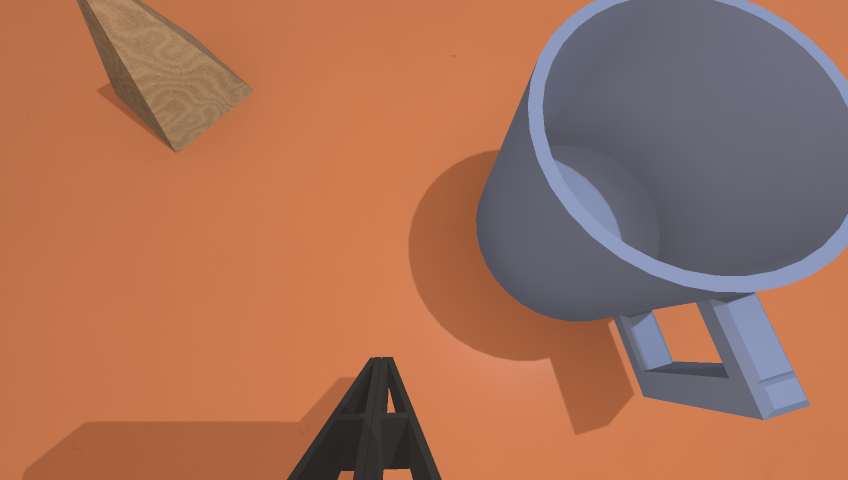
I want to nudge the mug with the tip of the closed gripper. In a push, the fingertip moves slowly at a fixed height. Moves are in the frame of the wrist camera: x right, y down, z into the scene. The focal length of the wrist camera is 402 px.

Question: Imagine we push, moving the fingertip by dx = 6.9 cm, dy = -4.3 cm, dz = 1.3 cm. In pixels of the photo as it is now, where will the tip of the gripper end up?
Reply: [591, 229]

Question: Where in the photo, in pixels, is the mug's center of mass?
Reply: [612, 212]

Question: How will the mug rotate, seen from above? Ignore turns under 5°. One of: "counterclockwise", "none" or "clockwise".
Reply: none

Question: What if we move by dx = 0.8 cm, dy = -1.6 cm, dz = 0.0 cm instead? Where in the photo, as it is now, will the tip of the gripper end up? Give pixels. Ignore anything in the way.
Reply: [408, 318]

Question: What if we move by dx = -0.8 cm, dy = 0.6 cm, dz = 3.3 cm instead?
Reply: [369, 359]
